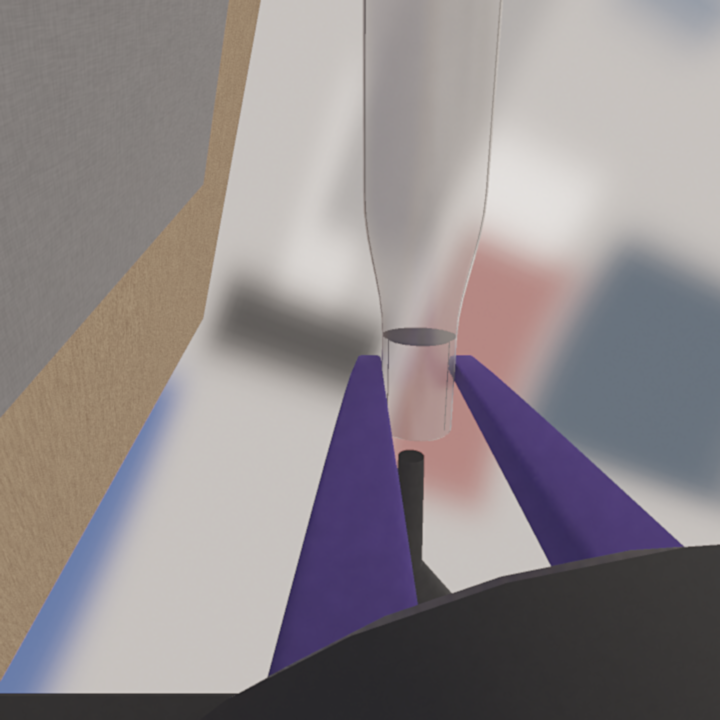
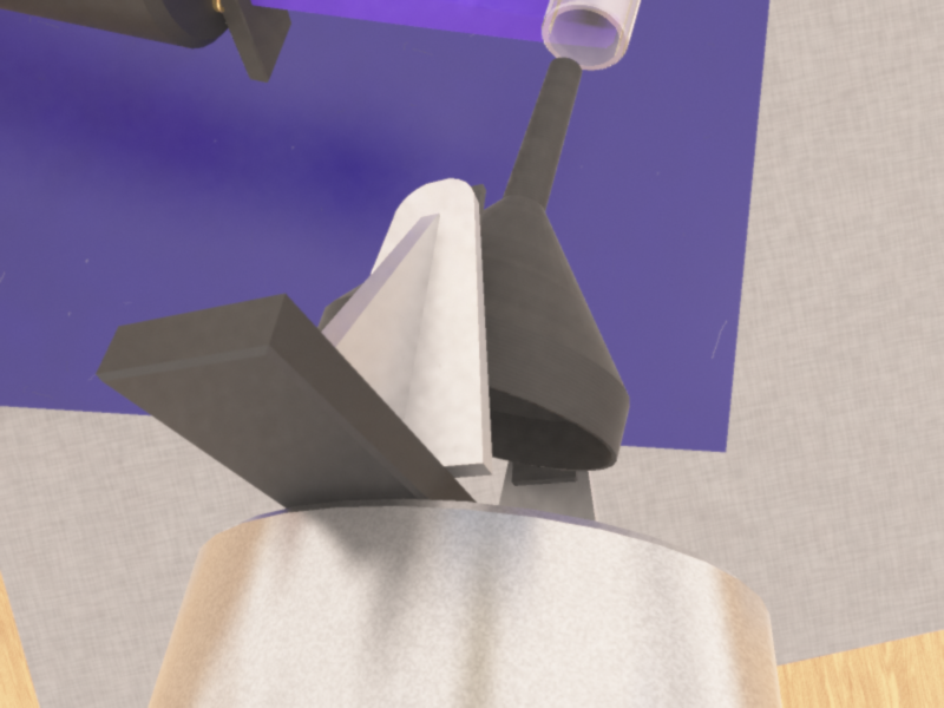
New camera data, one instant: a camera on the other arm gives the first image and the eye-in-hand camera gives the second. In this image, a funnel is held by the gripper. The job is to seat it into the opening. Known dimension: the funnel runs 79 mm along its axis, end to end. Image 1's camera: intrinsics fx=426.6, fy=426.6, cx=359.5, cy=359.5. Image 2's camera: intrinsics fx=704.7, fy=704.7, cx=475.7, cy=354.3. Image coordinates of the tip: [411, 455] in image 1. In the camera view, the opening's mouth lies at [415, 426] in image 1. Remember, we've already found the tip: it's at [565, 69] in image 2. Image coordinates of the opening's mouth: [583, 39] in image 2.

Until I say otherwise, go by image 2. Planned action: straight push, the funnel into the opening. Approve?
Yes. It's lined up and straight, so guide it straight in.
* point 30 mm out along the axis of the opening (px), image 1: [412, 521]
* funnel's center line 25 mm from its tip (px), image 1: [408, 534]
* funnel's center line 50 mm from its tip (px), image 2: [501, 277]
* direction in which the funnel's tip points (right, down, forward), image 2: [0.28, -0.91, 0.30]
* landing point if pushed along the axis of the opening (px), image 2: [574, 40]
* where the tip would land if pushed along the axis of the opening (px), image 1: [412, 429]
